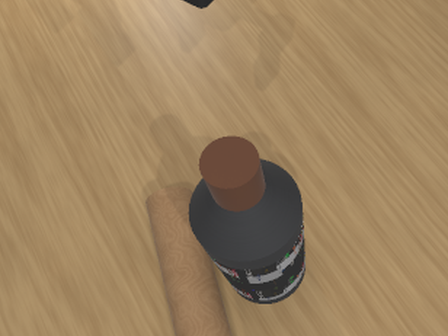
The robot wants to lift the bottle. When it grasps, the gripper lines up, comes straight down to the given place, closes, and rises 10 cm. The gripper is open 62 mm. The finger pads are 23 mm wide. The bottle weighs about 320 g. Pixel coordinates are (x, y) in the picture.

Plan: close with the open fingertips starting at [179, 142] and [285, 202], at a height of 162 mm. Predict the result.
It's held firmly, and lifts cleanly.
